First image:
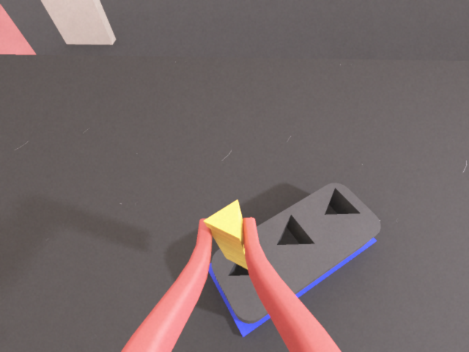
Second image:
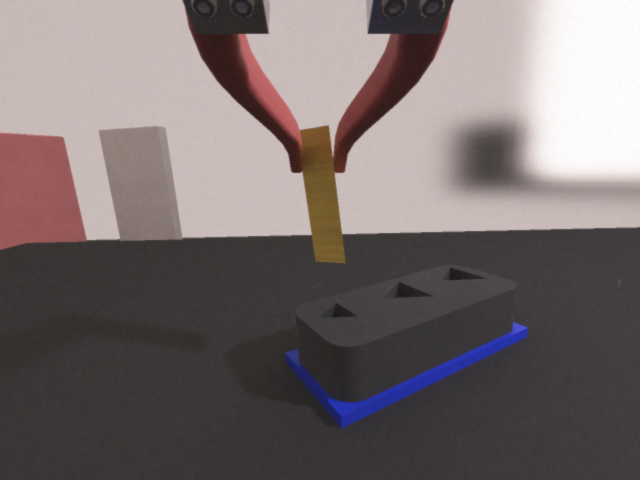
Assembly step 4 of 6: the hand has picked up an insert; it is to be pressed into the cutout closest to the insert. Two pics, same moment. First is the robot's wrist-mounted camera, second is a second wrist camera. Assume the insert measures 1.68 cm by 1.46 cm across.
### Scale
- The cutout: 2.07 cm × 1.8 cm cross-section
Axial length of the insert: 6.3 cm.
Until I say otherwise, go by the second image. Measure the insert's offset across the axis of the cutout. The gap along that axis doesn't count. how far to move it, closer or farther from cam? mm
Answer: farther, 1.8 mm

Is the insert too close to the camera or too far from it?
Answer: Too close

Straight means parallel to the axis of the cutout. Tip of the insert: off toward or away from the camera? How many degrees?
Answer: Away, 3°

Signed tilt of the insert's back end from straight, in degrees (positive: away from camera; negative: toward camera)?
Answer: -3°

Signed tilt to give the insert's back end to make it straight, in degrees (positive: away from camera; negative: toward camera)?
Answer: +3°

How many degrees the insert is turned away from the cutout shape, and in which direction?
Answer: 29° clockwise

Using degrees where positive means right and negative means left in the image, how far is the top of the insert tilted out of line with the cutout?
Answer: -5°

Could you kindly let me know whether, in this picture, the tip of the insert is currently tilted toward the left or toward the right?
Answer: The tip is tilted toward the right.

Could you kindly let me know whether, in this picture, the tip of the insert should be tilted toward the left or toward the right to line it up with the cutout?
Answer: The tip should be tilted toward the left.
